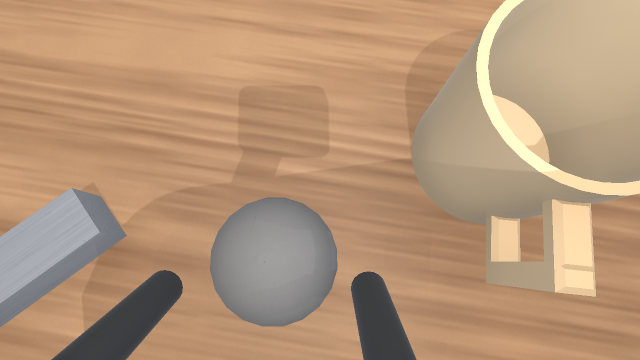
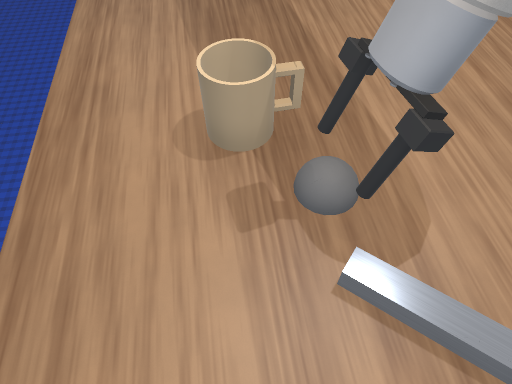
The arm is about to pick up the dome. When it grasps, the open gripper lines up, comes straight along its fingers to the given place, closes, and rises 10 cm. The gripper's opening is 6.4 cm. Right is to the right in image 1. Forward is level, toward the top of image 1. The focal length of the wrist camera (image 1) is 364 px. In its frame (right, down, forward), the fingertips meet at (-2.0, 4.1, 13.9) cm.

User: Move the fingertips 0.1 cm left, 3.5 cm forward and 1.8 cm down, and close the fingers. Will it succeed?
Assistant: No

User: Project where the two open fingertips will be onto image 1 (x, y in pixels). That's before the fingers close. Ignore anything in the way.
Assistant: (201, 202) and (343, 203)

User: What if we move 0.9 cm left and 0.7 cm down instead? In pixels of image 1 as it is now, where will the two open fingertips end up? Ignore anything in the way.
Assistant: (167, 285) and (326, 286)

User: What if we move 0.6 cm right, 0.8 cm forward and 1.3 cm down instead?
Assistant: (210, 265) and (361, 266)
